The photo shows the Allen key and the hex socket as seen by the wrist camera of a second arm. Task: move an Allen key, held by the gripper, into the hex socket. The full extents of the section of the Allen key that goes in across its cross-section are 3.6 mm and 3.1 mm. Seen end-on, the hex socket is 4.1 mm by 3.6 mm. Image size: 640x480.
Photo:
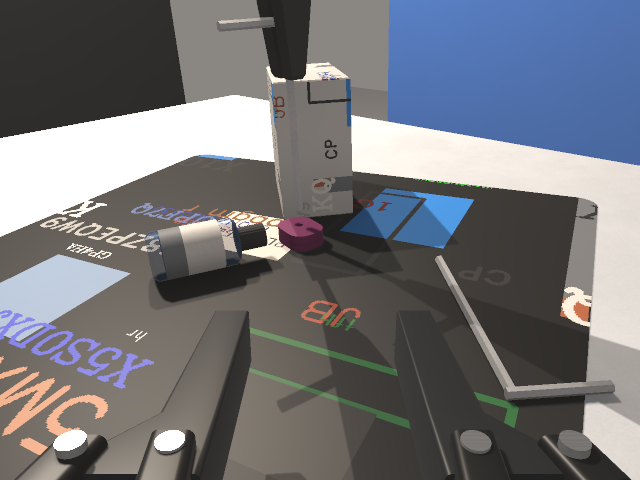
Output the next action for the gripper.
Move the Allen key 0.5 mm left and 1.0 mm away from the camera. Then push it straight in.
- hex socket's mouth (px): (299, 224)
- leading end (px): (299, 210)
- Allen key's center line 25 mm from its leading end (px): (295, 157)
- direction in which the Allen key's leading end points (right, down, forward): [0.05, 0.90, 0.44]
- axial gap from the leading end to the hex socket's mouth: 7.6 mm
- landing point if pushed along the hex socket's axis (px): (300, 225)
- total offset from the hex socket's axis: 1.1 mm
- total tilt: 0 degrees
